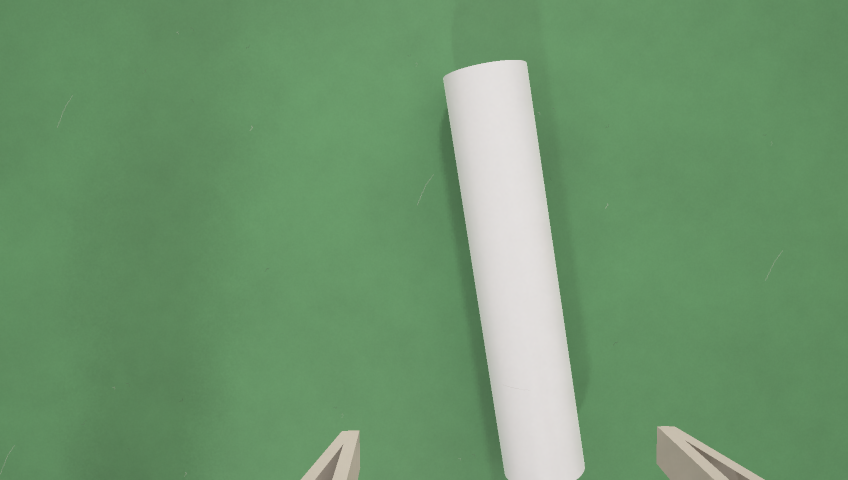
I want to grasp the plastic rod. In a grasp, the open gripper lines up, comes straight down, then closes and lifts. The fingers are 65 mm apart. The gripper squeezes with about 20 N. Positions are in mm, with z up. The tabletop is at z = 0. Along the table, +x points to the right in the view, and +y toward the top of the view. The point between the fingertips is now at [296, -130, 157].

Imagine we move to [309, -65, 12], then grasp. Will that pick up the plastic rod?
Yes

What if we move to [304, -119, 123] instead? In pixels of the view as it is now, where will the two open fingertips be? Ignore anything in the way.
[400, 354] and [636, 351]

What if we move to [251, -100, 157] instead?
[150, 315] and [454, 311]

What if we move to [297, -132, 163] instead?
[361, 468] and [672, 463]
